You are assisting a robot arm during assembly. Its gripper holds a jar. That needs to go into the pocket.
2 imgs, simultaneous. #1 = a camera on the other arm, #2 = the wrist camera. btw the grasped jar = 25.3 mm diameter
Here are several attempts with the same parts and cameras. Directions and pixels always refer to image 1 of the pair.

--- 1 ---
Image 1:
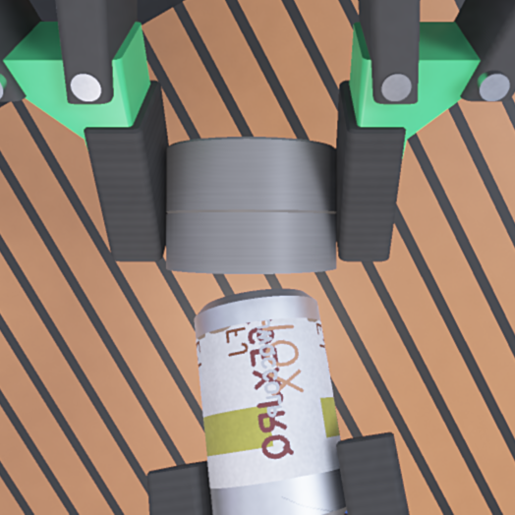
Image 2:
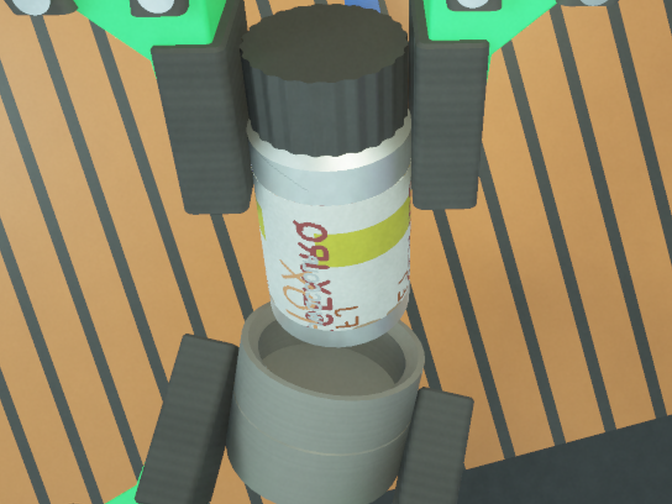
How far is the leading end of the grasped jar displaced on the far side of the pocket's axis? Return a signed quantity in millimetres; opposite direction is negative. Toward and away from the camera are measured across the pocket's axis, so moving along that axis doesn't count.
+2.5
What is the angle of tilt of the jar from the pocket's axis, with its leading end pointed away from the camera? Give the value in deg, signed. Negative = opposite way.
+19
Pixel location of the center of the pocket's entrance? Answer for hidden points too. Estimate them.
[252, 267]
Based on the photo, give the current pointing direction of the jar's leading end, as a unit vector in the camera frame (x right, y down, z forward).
[-0.15, -0.93, 0.33]

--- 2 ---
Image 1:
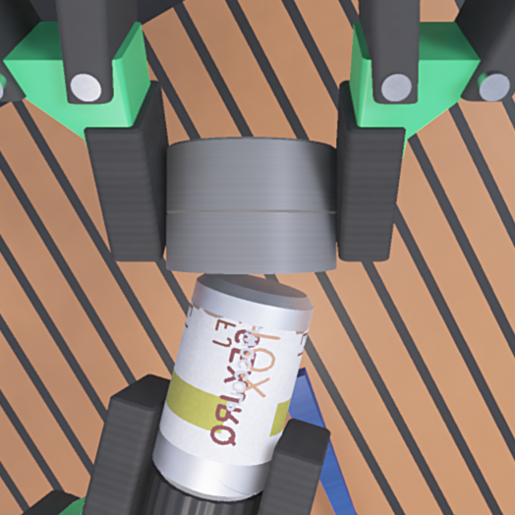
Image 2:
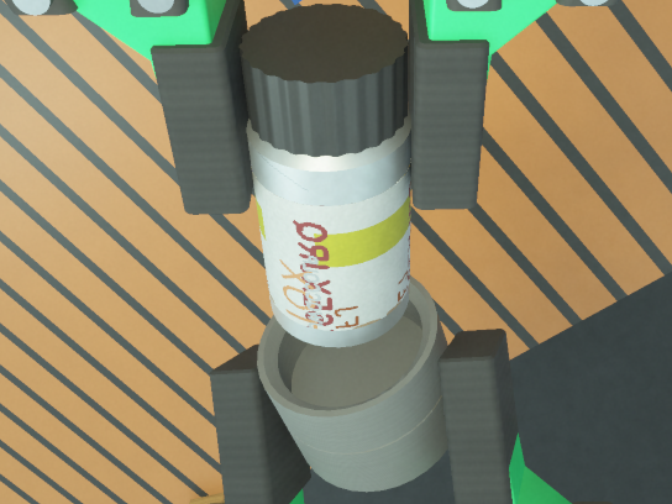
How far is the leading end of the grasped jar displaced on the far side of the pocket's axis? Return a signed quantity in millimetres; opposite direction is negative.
+5.1
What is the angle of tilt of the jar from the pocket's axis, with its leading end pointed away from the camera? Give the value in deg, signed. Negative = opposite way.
-3
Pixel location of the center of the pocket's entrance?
[252, 267]
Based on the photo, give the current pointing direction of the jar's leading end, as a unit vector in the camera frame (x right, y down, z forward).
[0.25, -0.97, -0.02]

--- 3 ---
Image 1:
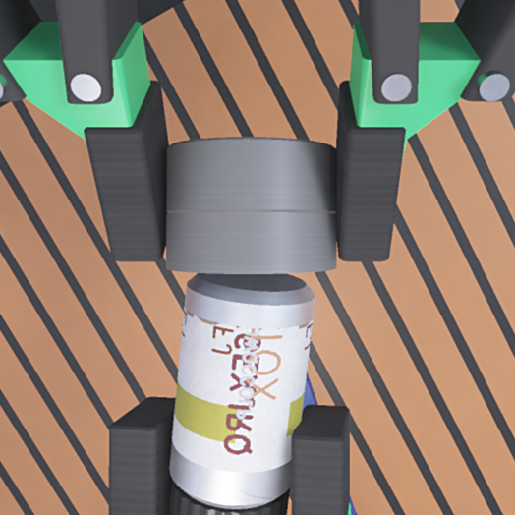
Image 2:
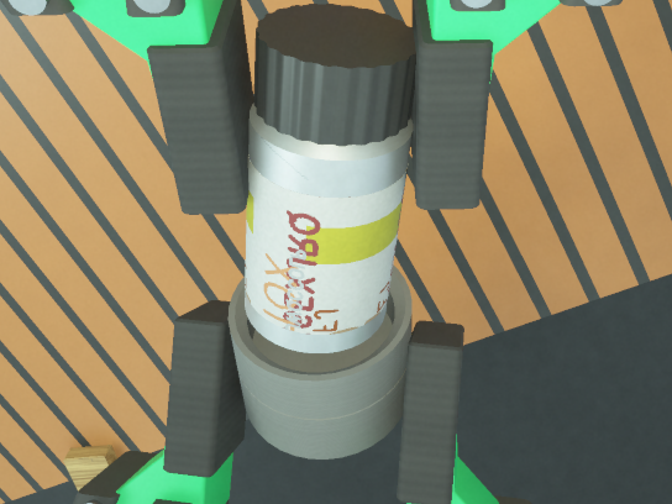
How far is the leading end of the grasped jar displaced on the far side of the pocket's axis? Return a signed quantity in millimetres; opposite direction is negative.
-3.0
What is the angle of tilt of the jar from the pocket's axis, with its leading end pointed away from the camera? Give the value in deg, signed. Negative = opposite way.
-7
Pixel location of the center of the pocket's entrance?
[252, 267]
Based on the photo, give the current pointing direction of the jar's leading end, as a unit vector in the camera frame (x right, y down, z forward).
[0.11, -0.99, -0.11]
